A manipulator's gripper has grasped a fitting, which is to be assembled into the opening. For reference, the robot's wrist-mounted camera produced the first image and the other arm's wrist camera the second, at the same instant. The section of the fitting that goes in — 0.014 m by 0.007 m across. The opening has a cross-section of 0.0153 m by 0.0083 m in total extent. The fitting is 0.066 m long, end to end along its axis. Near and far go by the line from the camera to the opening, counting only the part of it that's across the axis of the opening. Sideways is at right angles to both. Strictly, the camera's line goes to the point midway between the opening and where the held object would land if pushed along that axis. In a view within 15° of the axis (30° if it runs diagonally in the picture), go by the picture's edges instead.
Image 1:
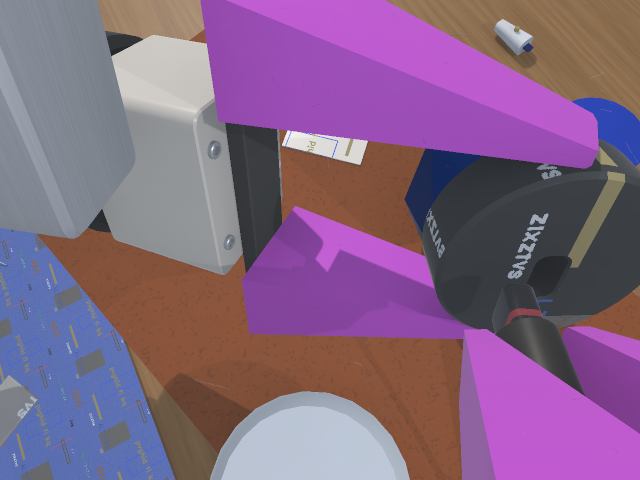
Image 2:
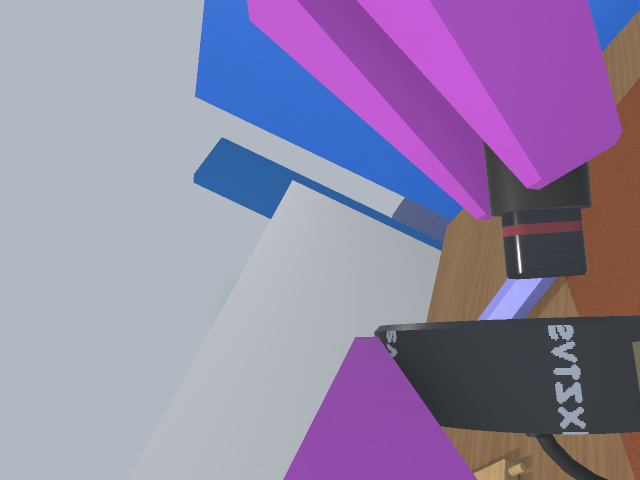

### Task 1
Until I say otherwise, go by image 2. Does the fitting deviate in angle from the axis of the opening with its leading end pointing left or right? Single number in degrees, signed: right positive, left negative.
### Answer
-1

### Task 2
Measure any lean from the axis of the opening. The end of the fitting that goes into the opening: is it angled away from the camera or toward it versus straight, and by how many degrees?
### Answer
Away from the camera, 8°

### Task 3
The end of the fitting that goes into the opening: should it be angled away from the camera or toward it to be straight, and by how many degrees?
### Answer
Toward the camera, 8°

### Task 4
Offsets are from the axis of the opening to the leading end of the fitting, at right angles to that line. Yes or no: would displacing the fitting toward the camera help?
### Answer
No

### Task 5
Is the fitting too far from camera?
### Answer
No

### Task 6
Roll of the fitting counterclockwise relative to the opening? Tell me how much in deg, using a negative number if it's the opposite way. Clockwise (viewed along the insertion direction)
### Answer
0
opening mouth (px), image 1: (545, 278)
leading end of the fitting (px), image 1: (511, 303)
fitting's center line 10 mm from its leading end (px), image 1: (520, 335)
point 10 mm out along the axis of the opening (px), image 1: (562, 309)
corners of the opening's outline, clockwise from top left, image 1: (539, 258), (573, 257), (551, 298), (520, 298)
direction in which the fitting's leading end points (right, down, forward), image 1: [0.11, -0.64, 0.76]
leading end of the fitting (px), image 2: (546, 276)
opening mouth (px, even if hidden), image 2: (523, 321)
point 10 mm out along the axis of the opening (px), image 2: (518, 275)
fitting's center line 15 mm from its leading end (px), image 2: (539, 199)
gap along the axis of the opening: 8.3 mm
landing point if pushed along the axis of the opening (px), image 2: (551, 319)
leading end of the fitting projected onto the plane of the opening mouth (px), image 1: (500, 278)
